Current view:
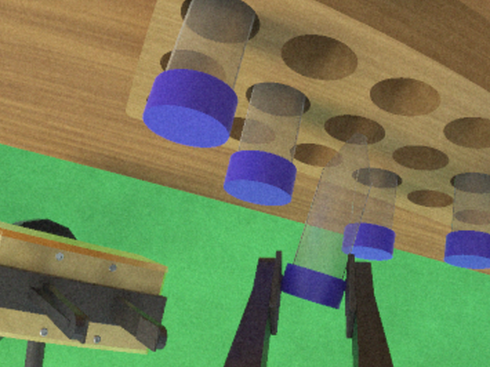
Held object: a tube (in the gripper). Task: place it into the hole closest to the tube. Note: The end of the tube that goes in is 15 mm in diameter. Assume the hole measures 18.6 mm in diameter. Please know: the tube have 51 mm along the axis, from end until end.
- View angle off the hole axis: 62.1°
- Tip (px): x=359, y=135

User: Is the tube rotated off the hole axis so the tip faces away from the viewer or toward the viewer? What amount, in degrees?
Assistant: Toward, 8.3°

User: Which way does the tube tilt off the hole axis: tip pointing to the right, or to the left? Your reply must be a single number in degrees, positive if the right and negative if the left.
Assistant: 8.3
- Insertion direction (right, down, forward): [0.17, -0.96, 0.24]
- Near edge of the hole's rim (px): x=356, y=115
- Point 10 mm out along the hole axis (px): x=350, y=160
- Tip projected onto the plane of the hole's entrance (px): x=360, y=131
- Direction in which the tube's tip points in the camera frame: [0.30, -0.95, 0.09]
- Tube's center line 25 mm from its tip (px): x=335, y=214
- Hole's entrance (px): x=354, y=130
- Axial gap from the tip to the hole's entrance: 1.3 mm
